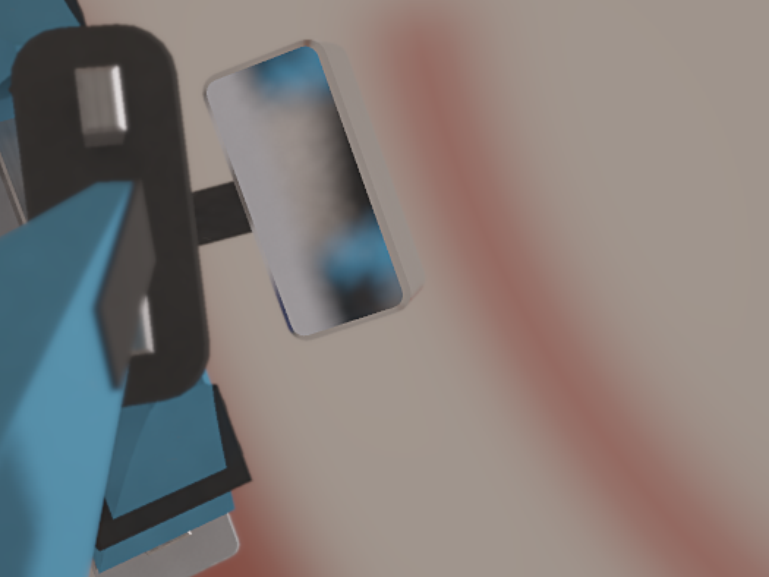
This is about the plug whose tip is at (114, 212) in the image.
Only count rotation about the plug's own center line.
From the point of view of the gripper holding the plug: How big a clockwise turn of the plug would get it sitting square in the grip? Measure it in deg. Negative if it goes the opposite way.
13
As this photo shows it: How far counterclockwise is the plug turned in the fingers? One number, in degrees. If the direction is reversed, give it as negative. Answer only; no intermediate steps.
-13
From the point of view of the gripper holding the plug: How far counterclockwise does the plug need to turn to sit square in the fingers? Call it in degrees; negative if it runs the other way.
-13
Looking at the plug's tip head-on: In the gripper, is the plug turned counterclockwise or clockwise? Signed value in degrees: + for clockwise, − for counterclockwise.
13
